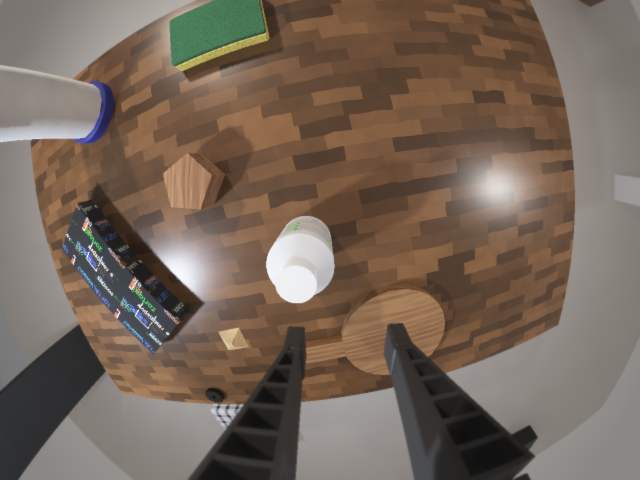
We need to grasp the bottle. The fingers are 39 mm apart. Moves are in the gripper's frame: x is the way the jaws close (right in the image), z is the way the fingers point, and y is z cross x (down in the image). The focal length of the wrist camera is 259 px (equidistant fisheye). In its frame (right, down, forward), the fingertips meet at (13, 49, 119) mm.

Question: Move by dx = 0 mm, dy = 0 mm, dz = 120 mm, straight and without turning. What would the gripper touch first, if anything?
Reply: The bottle

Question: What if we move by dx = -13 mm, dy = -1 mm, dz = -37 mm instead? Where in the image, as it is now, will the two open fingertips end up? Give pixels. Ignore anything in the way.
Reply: (264, 397) and (369, 397)

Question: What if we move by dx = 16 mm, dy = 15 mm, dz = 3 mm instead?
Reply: (338, 360) and (409, 355)
